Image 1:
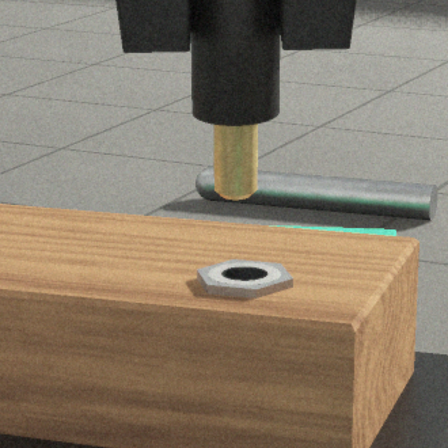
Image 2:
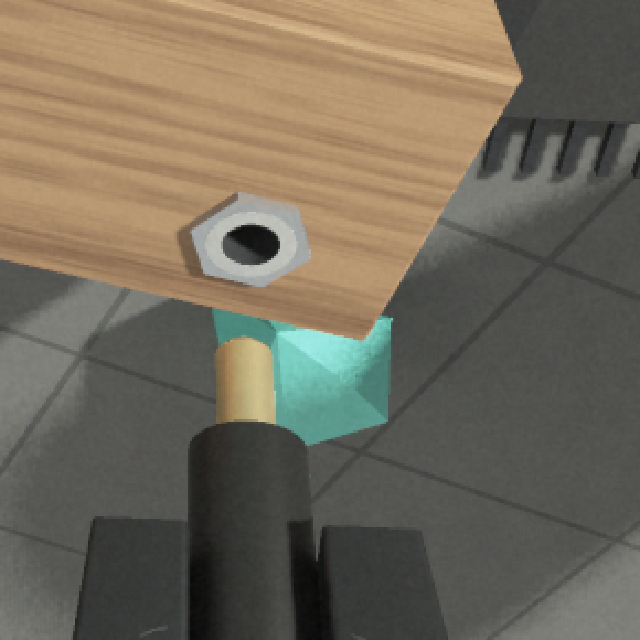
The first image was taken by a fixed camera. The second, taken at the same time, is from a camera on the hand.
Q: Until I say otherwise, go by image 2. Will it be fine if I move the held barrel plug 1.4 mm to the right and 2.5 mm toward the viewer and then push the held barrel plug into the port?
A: Not yet. Swing the held barrel plug's tail end 6° toward the viewer, pivoting on its tip. Then make that move, and slide it straight in.
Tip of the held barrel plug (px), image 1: (235, 194)
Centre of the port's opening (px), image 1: (244, 273)
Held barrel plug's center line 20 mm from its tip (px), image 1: (235, 41)
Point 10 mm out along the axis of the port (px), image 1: (245, 200)
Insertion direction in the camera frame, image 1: [0.02, 0.93, 0.36]
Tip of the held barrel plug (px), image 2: (243, 348)
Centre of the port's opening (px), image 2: (250, 244)
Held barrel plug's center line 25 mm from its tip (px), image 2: (253, 608)
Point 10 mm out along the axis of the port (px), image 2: (255, 319)
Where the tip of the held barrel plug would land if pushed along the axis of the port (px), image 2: (238, 261)
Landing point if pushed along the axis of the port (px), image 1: (235, 279)
